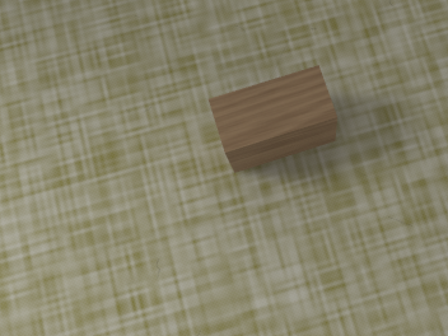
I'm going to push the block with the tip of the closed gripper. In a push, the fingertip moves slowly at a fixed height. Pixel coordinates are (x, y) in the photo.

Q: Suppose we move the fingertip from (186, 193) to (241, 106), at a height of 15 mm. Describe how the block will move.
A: It slides, and turns clockwise by about 20° (seen from above).
